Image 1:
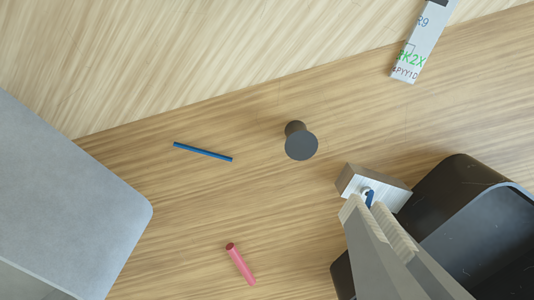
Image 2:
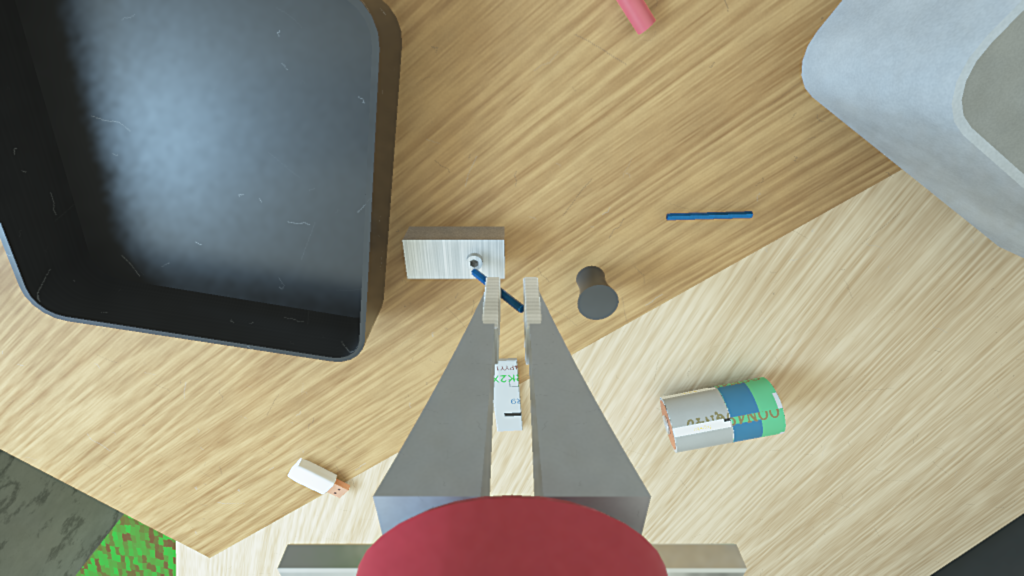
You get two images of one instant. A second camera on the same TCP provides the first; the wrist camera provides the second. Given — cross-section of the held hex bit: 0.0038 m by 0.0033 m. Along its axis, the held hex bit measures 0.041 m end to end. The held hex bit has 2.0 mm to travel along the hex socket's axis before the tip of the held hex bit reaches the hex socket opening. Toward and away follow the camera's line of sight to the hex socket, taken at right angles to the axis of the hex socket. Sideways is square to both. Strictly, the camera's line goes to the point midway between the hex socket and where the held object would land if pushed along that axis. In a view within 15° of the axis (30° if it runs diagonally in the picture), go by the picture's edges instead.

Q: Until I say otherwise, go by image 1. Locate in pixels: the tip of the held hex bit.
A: (371, 191)
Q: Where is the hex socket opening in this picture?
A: (367, 193)
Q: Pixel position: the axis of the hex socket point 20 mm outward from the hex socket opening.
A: (380, 213)
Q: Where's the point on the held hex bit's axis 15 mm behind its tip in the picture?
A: (368, 200)
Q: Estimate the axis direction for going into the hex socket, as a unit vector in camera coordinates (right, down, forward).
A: [-0.03, -0.45, 0.89]
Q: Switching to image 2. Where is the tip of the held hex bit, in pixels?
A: (474, 271)
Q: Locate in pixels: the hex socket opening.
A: (474, 263)
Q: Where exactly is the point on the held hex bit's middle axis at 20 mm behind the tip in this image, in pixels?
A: (495, 288)
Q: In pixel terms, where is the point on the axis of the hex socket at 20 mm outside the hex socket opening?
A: (470, 284)
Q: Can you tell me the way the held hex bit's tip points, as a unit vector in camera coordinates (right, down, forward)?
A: [-0.54, -0.40, 0.74]
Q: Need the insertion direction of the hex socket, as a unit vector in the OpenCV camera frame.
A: [0.00, -0.50, 0.86]
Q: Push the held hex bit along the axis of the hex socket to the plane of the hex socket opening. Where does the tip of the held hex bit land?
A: (474, 269)
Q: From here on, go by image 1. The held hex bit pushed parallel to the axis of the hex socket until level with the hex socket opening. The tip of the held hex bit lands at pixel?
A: (370, 189)
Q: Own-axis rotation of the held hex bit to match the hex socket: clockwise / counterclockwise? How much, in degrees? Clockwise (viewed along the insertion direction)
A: Hard to tell from this view: somewhere between 19 deg clockwise and 14 deg counterclockwise. A closer look or another angle would help.
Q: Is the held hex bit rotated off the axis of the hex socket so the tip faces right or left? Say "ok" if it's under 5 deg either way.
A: Right
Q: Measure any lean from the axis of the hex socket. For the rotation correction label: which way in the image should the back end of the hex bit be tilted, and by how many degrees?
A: Right, 18°
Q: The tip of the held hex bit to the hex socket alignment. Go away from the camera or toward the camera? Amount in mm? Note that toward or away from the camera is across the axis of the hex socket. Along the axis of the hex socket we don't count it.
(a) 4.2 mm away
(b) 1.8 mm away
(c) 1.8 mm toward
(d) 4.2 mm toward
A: b
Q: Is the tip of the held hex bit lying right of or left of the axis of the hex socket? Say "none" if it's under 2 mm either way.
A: Right
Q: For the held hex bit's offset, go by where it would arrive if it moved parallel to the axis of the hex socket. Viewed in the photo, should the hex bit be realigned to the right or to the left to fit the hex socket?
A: Left
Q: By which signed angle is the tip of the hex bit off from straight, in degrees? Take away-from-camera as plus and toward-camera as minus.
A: +27°
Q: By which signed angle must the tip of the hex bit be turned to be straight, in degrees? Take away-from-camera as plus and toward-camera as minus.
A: -27°
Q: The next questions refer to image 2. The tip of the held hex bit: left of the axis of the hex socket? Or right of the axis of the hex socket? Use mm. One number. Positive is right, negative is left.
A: 0.6
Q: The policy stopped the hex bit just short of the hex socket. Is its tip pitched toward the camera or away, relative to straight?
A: Its tip is pitched away from the camera.
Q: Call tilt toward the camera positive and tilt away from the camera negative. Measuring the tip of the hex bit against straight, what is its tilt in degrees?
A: -8°
